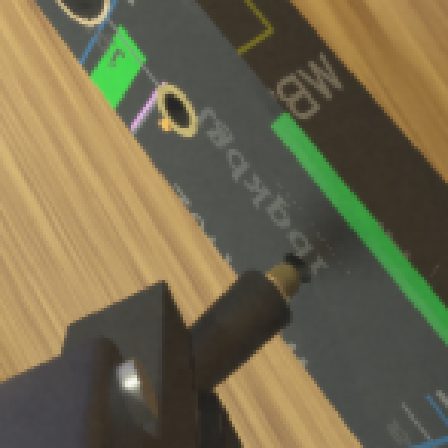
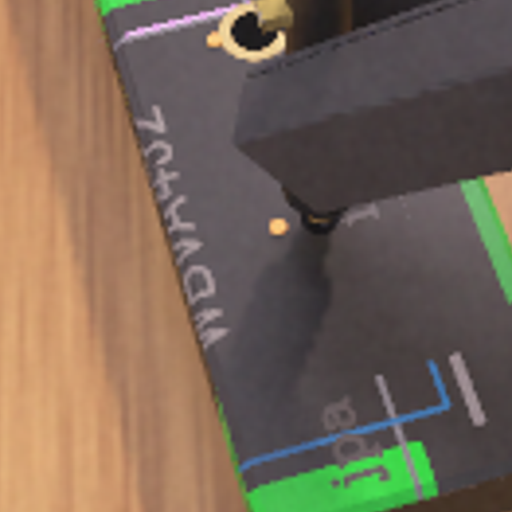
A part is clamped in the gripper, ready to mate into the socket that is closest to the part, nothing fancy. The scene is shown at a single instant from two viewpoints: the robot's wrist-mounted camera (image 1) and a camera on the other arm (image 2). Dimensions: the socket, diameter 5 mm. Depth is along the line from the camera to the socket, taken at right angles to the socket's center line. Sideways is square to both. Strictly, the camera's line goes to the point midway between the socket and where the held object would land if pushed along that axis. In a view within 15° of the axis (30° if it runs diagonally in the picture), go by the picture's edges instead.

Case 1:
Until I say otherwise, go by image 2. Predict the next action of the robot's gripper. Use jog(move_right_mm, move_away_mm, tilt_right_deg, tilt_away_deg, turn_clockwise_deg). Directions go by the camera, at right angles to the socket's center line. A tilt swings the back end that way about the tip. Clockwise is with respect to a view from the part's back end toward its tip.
jog(-0.1, 0.0, 0, 0, 0)
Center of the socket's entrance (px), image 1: (297,268)
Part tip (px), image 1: (291,274)
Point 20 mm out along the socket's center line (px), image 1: (203,354)
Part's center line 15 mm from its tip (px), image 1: (221,339)
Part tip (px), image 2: (321,209)
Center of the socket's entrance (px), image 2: (320,216)
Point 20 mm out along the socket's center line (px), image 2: (319,121)
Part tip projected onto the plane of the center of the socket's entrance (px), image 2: (321,216)
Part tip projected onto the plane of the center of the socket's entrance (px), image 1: (298,268)
